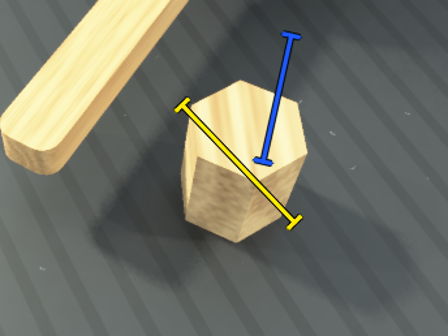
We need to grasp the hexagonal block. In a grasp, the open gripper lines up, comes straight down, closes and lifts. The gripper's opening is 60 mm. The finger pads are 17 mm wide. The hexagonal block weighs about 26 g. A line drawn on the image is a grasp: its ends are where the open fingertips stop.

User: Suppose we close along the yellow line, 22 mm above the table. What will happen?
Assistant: It's held firmly, and lifts cleanly.
